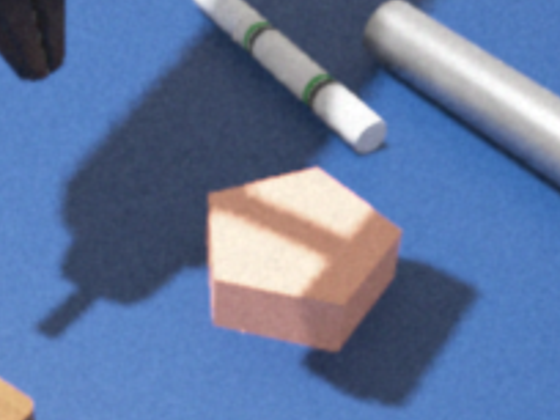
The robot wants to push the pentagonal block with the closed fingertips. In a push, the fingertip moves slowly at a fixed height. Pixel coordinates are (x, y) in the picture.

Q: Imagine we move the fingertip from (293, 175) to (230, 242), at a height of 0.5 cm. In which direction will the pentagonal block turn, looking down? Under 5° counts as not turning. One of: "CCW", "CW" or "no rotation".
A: CCW
